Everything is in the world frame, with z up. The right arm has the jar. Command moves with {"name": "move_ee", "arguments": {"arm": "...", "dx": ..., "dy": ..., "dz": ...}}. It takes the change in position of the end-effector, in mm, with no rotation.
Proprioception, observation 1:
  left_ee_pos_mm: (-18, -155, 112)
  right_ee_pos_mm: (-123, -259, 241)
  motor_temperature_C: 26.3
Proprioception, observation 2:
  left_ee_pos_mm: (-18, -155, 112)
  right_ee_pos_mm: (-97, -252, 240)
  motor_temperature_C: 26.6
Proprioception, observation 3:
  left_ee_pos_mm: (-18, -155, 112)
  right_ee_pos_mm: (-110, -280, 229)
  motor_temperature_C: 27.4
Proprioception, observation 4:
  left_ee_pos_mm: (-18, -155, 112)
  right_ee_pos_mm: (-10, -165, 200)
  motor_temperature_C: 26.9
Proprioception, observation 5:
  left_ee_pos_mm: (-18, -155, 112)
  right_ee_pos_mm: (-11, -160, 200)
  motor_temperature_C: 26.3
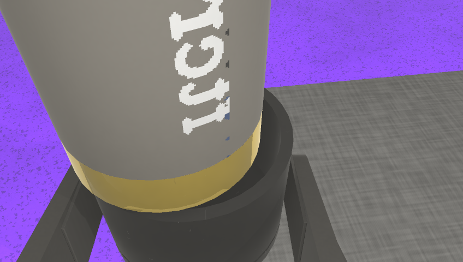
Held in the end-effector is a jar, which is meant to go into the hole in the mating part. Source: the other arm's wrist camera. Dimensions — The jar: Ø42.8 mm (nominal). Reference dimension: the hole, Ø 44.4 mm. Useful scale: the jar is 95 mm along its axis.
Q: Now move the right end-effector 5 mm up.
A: {"name": "move_ee", "arguments": {"arm": "right", "dx": 0, "dy": 0, "dz": 5}}
